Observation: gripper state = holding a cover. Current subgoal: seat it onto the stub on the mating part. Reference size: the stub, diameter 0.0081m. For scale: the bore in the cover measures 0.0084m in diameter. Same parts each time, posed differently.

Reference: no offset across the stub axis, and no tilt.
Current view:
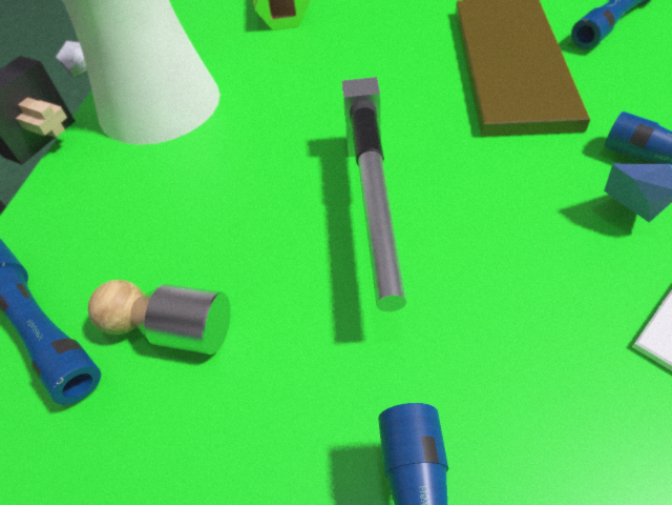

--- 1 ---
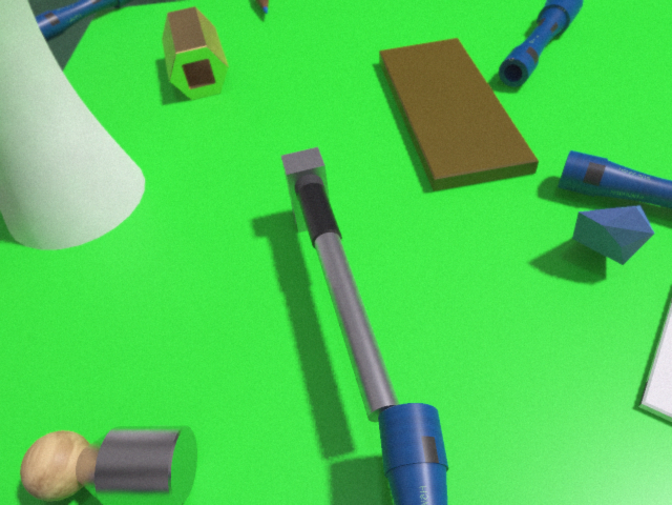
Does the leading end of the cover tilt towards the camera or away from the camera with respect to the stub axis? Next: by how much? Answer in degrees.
towards, 1°
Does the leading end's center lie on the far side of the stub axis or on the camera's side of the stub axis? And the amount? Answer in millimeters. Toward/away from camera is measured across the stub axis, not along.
0 mm
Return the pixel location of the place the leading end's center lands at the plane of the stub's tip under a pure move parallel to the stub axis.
x=404, y=406

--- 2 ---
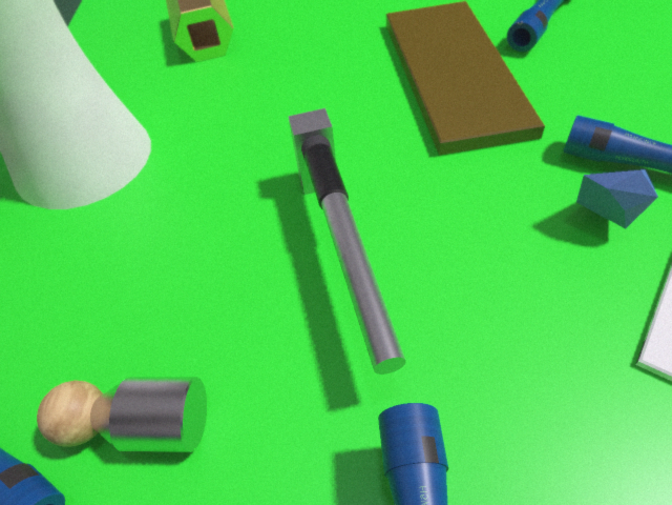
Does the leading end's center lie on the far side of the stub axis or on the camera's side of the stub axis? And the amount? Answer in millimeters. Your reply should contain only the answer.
far side, 2 mm
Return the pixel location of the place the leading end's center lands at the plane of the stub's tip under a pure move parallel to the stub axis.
x=392, y=368

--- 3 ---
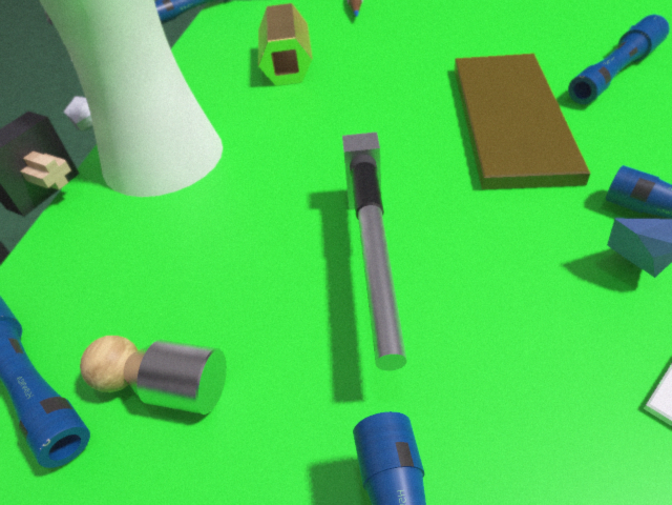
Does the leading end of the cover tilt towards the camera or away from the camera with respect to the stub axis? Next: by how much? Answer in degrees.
away, 1°
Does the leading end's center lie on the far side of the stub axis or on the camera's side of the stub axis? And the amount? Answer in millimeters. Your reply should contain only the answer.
0 mm
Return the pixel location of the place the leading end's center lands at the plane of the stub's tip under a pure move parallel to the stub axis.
x=374, y=364

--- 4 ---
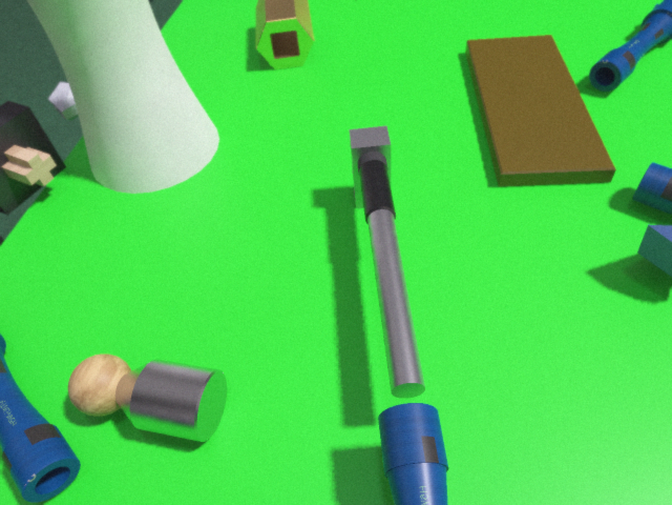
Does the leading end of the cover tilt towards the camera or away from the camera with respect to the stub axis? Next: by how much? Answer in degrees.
towards, 2°
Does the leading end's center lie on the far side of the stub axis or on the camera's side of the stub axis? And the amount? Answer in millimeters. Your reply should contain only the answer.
far side, 1 mm
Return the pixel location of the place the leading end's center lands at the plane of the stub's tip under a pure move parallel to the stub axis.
x=404, y=393

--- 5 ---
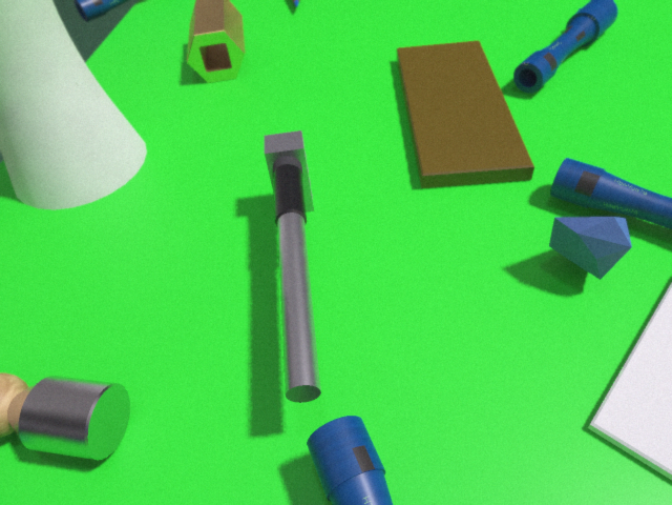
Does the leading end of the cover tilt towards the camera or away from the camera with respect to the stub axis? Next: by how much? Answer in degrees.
towards, 2°
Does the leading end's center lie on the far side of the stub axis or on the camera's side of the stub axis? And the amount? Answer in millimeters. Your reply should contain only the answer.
far side, 7 mm
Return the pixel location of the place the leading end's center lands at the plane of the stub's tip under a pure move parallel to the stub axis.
x=331, y=405

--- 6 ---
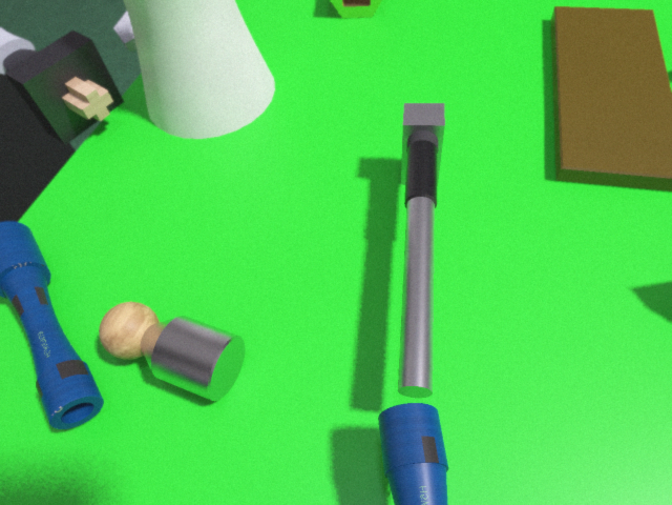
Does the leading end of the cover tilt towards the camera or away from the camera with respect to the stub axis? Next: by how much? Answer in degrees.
away, 3°
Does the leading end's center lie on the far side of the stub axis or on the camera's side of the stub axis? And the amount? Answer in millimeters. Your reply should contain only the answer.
0 mm
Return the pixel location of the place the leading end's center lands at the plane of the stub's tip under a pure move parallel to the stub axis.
x=408, y=391

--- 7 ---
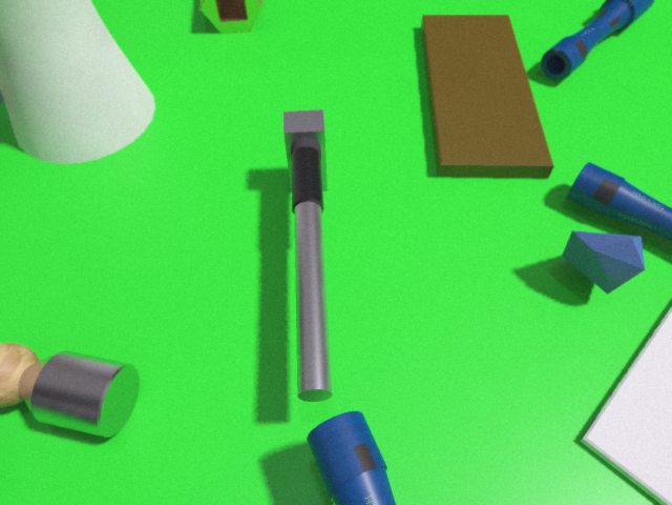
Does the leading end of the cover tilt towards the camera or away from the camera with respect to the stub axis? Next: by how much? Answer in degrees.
0°
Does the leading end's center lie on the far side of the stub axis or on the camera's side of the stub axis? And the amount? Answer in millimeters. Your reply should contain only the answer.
0 mm
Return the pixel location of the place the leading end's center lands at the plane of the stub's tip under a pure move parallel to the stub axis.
x=332, y=394
